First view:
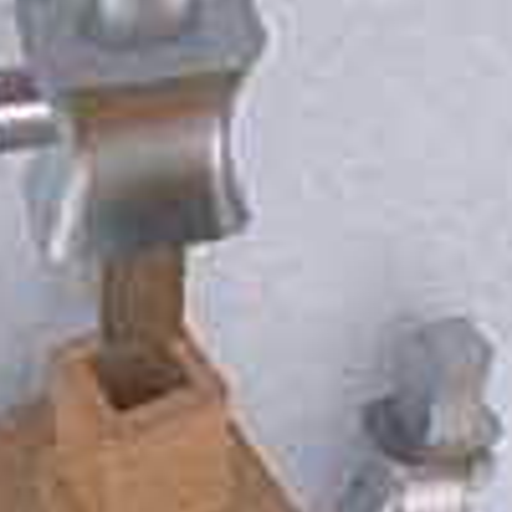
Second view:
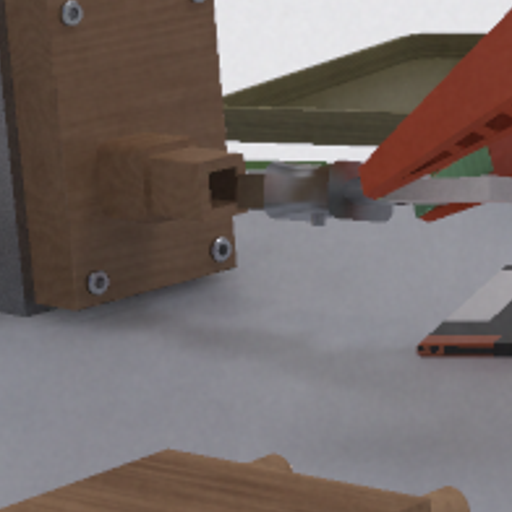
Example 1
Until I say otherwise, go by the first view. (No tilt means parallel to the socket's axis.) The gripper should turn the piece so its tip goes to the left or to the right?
So the tip goes to the right.

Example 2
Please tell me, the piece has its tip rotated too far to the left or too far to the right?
Too far to the left.

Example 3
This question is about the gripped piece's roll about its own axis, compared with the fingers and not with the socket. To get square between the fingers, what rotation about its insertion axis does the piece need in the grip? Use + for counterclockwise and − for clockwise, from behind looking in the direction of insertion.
-12.7°

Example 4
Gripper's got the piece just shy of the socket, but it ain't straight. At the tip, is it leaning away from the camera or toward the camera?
Away

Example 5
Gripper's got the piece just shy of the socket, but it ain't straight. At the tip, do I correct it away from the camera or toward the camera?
Toward

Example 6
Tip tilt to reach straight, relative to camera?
5.3° toward the camera.

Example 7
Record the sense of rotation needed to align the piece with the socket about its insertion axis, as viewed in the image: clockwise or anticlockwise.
anticlockwise

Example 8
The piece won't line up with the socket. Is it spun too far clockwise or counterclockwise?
It's spun 14.6° too far clockwise.
